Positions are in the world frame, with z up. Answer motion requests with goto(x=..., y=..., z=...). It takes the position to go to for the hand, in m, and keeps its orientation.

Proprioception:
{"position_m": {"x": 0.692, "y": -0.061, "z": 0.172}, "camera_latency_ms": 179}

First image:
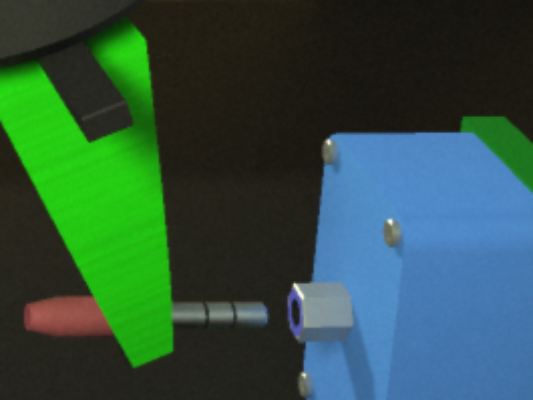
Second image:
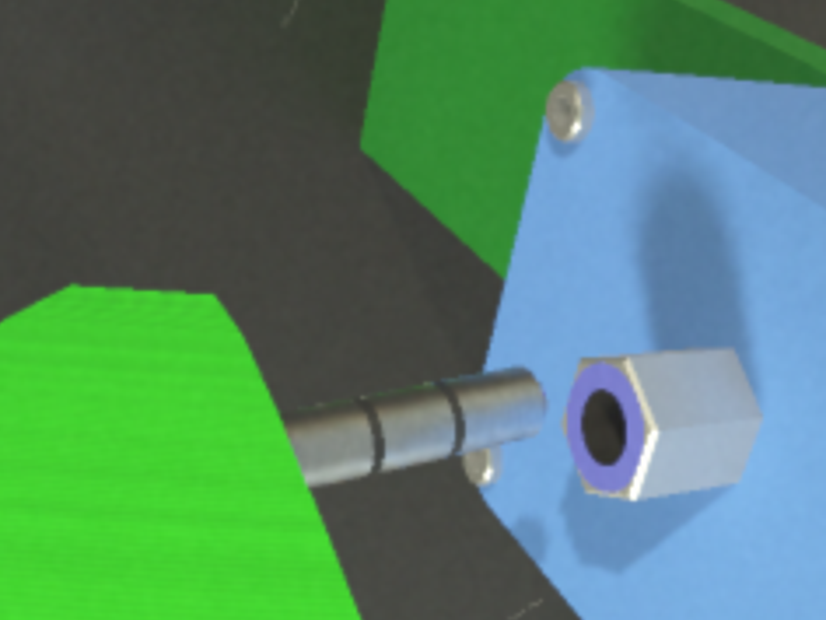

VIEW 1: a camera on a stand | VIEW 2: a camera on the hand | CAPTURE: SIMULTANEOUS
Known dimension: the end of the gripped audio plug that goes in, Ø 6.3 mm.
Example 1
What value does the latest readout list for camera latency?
179 ms
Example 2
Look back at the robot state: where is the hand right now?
{"x": 0.692, "y": -0.061, "z": 0.172}
